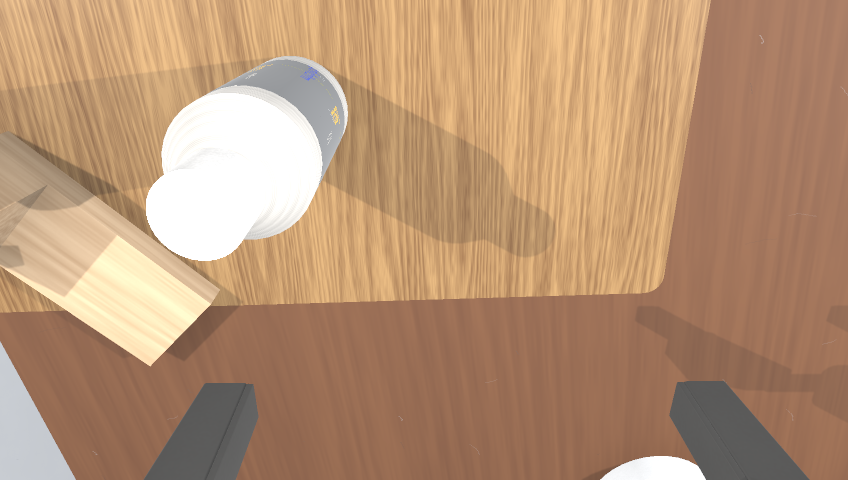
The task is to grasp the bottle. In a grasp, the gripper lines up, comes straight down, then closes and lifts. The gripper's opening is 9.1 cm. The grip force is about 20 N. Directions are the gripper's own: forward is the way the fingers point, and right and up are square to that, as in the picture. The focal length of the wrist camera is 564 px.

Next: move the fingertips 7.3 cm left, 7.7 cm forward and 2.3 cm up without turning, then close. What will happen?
It's held firmly, and lifts cleanly.

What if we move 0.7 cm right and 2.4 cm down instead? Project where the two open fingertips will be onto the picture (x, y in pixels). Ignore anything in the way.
(298, 478) and (683, 476)

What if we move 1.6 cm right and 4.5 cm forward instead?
(350, 294) and (662, 293)

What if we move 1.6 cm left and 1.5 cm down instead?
(194, 451) and (591, 449)

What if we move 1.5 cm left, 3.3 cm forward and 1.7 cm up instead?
(222, 260) and (574, 260)

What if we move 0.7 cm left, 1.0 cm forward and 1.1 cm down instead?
(243, 408) and (618, 407)

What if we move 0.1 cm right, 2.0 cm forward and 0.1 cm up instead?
(279, 340) and (642, 339)
